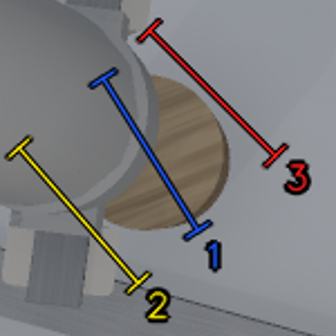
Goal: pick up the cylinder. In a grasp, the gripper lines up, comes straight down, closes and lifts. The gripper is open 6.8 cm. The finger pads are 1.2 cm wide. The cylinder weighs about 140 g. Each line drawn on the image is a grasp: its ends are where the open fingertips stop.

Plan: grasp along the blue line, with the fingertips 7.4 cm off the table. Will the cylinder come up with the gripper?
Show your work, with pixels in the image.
Open fingertips: (103, 78) and (197, 230)
Way in: clear.
The fingers overlap it by 1.4 cm from their tips.
Width at the pads: 5.7 cm
Once gripped, the pads press on it head-on.
Weight: about 140 g
Center of mass: (154, 156), 0.1 cm horizontally from the middle of where it's gripped
The pads can hold that.
Answer: Yes.
